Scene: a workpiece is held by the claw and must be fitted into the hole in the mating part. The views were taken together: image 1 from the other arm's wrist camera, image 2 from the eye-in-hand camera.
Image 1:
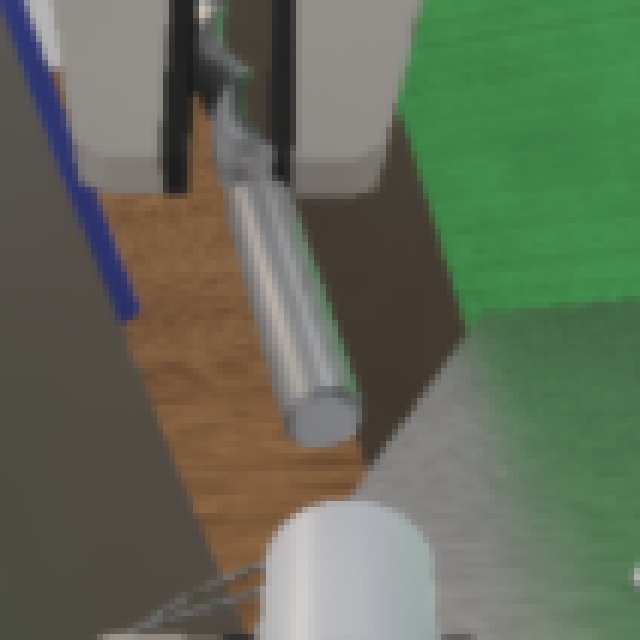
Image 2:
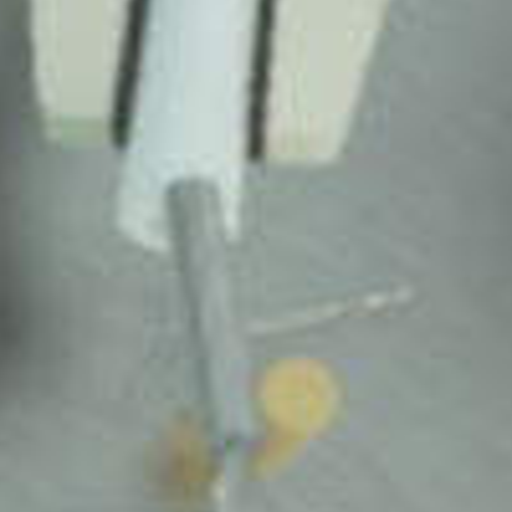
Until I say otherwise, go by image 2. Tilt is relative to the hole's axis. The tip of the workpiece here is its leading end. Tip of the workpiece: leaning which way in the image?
Left

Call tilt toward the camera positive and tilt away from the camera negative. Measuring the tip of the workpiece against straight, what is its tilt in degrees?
-14°

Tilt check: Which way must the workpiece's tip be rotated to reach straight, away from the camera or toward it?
The tip must be rotated 14° toward the camera.

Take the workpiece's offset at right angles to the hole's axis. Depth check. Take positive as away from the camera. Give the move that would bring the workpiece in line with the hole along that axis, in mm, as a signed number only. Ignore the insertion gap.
+11.9

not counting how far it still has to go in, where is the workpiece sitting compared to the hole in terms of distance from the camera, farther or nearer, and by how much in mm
nearer, 11.9 mm

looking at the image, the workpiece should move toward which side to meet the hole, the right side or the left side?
the left side

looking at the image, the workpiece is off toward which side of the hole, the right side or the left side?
the right side
